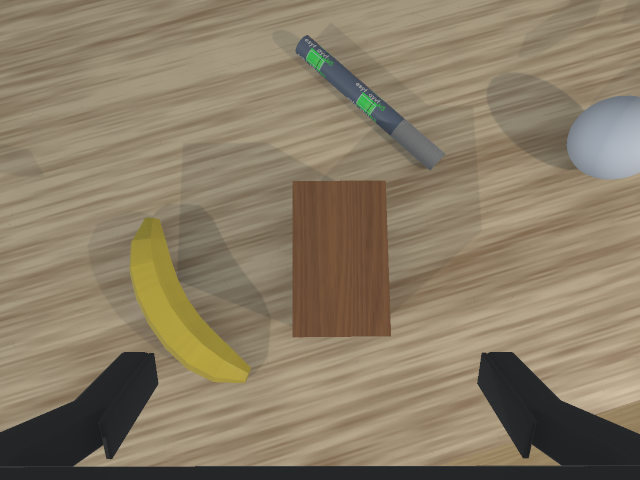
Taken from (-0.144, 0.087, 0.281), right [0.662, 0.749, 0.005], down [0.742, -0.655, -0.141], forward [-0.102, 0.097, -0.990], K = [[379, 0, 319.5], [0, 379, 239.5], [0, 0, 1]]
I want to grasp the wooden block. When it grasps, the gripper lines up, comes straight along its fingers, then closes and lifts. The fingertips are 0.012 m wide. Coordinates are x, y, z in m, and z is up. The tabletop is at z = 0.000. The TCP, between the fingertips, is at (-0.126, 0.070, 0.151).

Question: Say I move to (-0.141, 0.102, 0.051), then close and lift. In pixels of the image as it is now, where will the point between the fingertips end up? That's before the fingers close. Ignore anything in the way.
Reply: (341, 280)

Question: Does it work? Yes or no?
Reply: Yes
